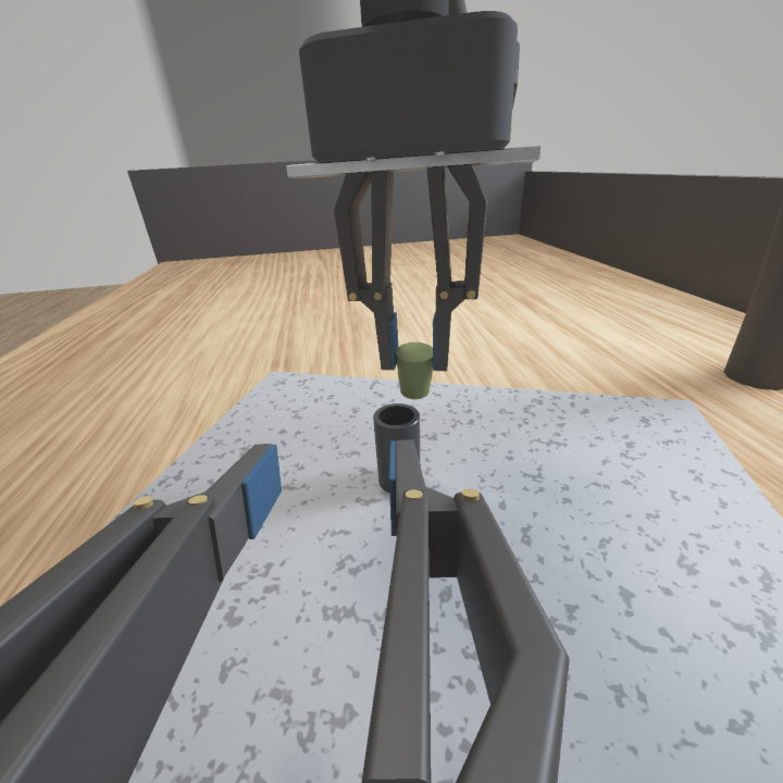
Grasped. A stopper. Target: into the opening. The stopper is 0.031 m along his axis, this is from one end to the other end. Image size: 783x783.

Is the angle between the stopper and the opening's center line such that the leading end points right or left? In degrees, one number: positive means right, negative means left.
-1
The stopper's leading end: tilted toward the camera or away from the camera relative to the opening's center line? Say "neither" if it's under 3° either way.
Away
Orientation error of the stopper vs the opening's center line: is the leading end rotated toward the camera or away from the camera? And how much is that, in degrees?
Away, 8°
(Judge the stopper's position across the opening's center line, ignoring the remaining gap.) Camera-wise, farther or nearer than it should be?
Farther
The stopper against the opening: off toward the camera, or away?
away
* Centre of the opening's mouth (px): (396, 415)
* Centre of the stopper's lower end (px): (414, 390)
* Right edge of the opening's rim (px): (414, 414)
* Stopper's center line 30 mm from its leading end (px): (415, 353)
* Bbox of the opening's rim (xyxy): [378, 405, 414, 425]
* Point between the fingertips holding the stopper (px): (415, 364)
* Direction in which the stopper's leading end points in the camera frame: [0.03, 0.79, 0.61]
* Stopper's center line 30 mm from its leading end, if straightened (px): (414, 350)
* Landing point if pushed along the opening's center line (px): (415, 405)
